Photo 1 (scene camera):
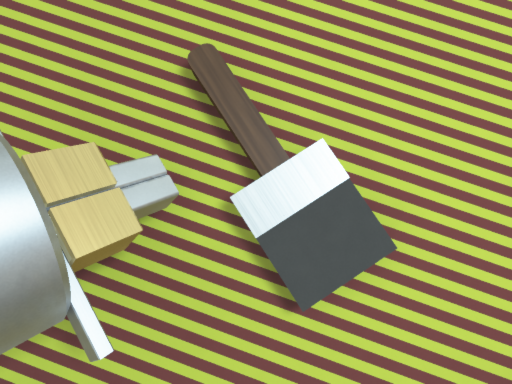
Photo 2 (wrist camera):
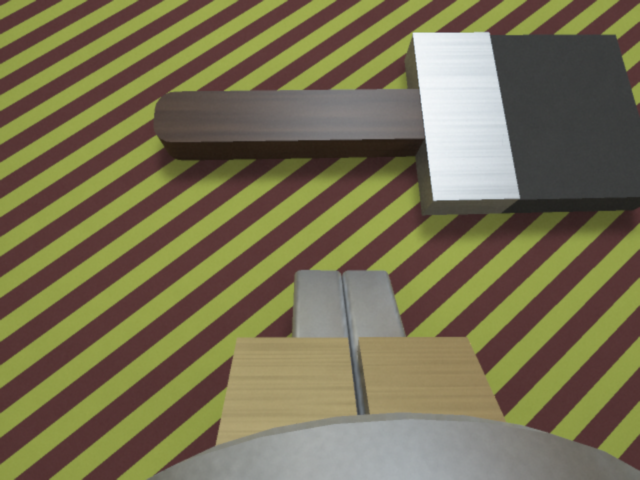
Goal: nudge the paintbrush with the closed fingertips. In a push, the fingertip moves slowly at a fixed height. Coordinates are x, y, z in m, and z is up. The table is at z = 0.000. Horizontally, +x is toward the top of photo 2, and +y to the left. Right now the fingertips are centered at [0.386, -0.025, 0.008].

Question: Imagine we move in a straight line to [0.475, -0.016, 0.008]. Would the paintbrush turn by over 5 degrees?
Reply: Yes.

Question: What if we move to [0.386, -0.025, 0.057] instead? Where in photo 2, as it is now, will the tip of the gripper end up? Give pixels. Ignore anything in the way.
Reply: [363, 256]

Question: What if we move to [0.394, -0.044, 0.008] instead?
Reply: [405, 271]
